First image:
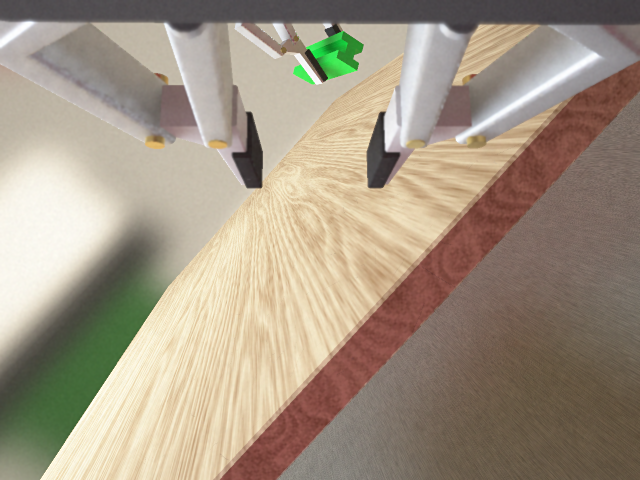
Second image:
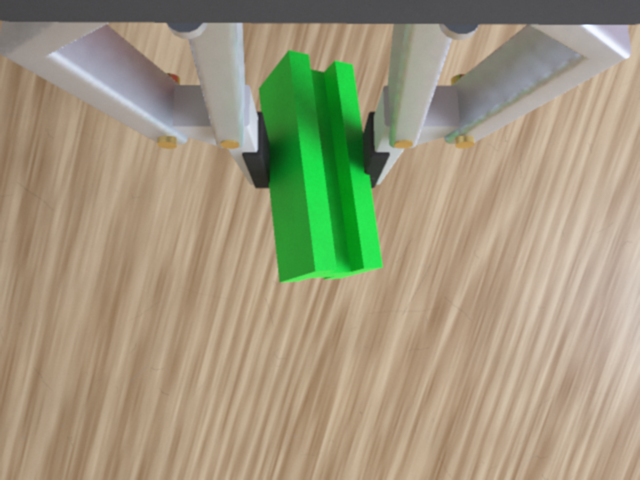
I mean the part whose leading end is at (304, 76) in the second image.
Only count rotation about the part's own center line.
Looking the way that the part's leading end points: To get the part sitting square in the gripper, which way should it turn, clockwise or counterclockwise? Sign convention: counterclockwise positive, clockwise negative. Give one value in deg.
+29
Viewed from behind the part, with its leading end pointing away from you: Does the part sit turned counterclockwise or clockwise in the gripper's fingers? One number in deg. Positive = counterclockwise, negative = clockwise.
-29
